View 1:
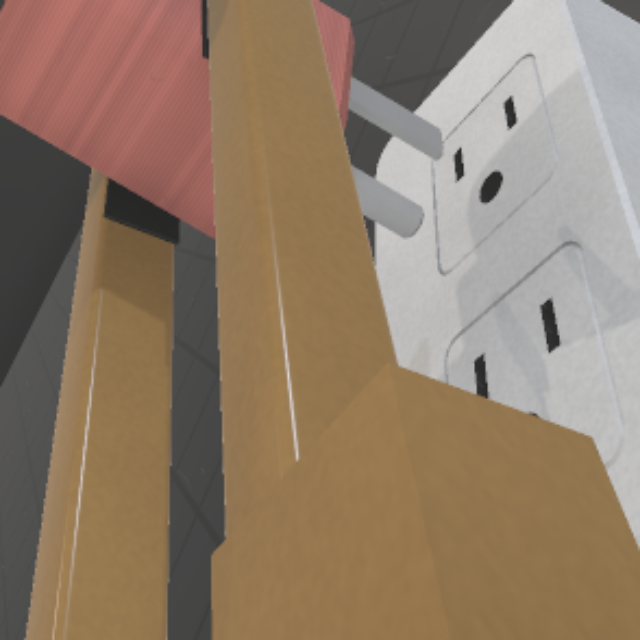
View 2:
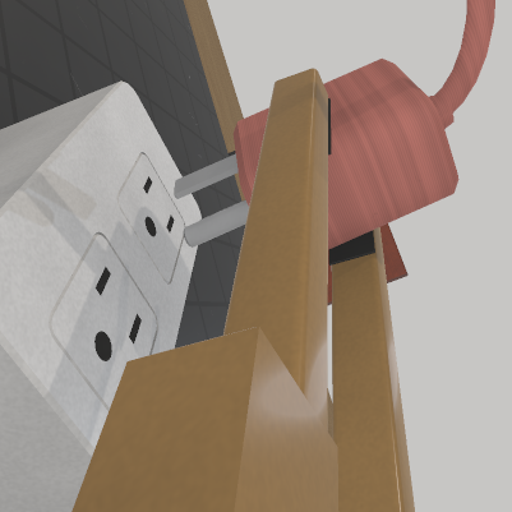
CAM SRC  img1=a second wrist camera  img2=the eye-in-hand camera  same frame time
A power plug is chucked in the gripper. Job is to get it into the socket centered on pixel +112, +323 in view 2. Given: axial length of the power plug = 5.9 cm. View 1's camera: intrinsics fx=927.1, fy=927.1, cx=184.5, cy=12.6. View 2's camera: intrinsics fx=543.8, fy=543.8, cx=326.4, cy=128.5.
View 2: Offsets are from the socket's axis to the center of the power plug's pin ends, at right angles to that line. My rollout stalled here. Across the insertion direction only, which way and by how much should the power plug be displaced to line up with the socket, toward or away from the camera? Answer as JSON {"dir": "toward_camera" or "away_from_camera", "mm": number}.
{"dir": "toward_camera", "mm": 21.4}
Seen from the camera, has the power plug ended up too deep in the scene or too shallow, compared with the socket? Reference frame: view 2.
Too deep
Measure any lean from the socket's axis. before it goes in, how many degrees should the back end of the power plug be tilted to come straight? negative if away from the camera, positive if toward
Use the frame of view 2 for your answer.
+4°
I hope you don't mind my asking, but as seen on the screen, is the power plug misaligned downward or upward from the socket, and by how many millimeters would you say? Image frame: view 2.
Upward, 13.7 mm
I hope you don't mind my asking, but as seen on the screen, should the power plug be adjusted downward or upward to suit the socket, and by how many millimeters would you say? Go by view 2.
Downward, 13.7 mm
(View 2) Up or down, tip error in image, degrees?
Down 3°
